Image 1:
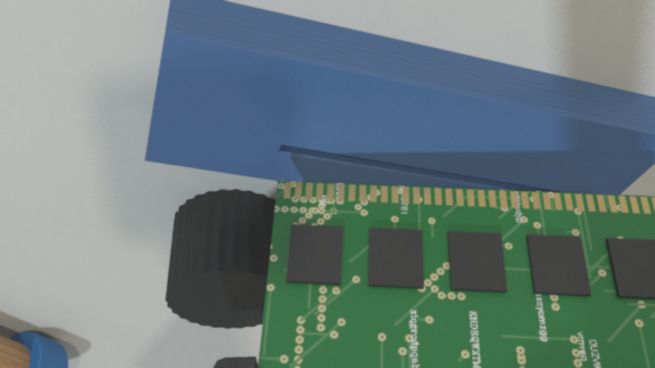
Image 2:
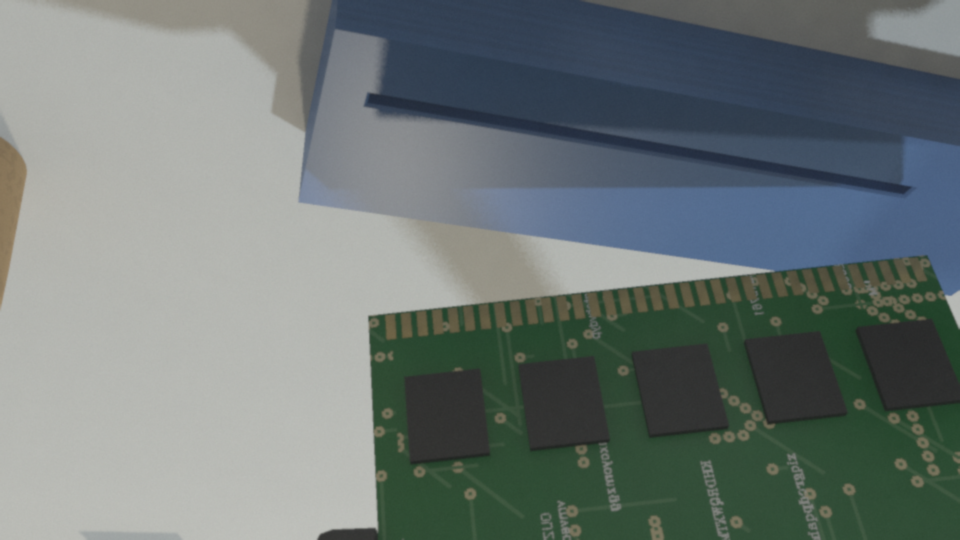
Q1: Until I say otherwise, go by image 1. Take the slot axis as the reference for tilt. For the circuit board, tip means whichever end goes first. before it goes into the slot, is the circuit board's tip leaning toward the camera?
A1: yes

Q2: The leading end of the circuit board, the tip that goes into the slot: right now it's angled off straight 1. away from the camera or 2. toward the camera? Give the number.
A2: 2

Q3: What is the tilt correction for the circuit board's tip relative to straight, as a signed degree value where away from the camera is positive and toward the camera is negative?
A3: +2°

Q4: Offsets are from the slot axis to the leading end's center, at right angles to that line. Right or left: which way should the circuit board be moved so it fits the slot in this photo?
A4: left

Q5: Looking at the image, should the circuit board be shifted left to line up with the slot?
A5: Yes

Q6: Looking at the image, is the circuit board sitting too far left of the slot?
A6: No

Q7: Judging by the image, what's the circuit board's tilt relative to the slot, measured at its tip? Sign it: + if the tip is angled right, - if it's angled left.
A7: 6°

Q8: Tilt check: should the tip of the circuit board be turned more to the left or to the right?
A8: left

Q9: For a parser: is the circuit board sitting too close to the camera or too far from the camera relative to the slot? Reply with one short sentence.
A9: It is too close to the camera.

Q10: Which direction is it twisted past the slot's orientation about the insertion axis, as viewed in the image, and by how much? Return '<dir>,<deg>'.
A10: counterclockwise,18

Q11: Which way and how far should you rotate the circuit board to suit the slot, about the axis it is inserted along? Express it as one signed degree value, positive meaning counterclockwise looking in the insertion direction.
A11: -18°
